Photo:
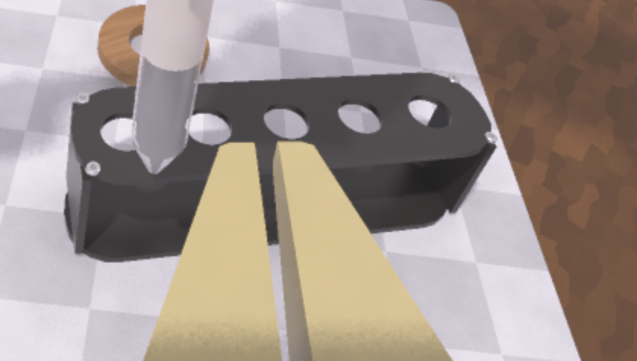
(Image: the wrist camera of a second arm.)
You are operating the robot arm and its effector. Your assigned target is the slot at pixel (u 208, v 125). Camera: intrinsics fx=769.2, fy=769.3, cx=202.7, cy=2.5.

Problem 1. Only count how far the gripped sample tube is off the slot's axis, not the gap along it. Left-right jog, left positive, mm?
-15 mm
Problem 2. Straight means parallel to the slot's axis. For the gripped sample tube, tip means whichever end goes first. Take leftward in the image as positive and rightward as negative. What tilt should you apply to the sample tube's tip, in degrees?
2°
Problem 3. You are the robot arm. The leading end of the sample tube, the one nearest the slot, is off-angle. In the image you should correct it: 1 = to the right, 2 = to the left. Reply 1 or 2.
2
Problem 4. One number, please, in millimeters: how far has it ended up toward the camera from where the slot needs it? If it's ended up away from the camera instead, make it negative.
+38 mm
